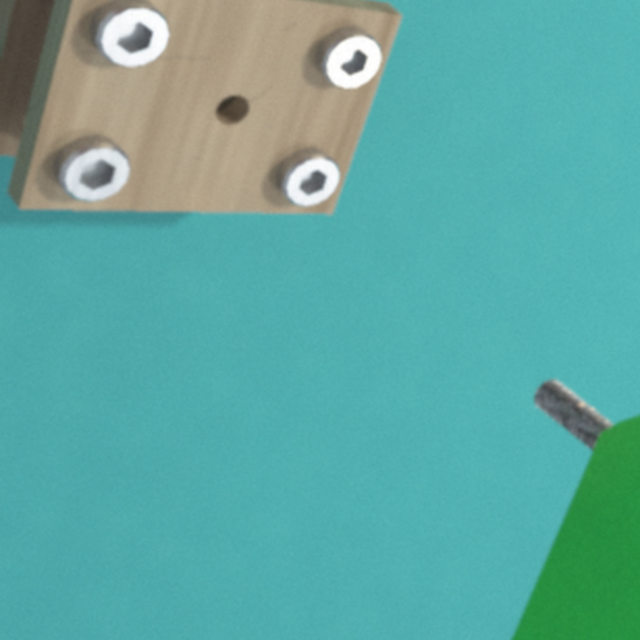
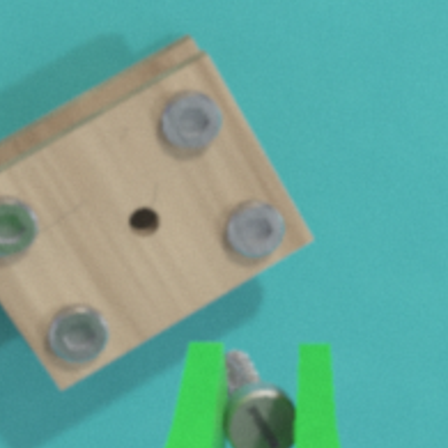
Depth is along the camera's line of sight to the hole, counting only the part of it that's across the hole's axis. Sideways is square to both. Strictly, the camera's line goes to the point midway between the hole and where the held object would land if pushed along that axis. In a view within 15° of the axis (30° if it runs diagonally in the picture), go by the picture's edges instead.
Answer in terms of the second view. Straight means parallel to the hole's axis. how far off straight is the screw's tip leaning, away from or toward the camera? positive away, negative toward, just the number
+7°
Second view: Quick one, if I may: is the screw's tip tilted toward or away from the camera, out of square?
Away
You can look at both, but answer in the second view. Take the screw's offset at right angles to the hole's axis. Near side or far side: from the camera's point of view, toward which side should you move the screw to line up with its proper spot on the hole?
Far side
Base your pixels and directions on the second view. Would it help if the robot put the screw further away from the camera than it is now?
Yes
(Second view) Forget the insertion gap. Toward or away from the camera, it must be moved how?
Away from the camera
